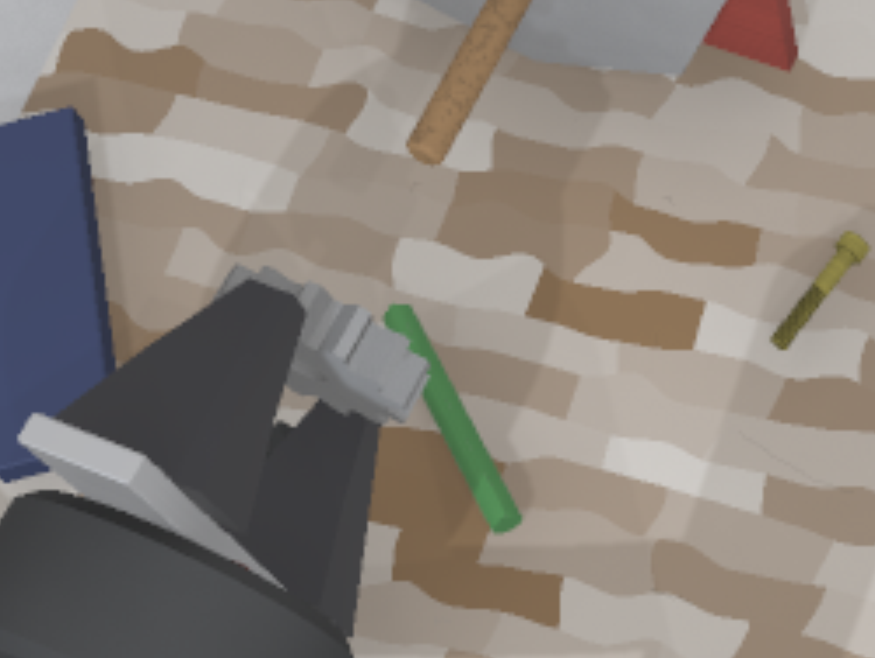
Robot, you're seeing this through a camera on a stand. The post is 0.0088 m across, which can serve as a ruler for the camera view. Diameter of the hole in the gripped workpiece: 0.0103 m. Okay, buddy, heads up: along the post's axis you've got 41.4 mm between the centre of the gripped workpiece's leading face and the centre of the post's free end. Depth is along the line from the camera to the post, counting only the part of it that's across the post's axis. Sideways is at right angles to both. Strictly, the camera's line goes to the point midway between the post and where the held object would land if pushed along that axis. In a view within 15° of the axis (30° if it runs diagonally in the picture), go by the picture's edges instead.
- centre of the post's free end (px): (421, 157)
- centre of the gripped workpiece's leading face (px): (330, 323)
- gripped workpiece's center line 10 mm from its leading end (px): (307, 364)
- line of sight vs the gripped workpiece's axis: 75°
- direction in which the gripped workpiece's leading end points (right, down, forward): [0.37, -0.85, 0.38]
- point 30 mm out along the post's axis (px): (357, 273)
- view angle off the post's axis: 70°
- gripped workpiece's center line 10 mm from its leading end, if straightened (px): (308, 364)
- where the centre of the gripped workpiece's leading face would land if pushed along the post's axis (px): (420, 163)

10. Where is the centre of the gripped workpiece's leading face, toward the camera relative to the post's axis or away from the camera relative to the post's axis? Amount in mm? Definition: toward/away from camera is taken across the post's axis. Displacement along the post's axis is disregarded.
Unclear from this view: somewhere between 4 mm toward and 6 mm away. A closer look or another angle would help.
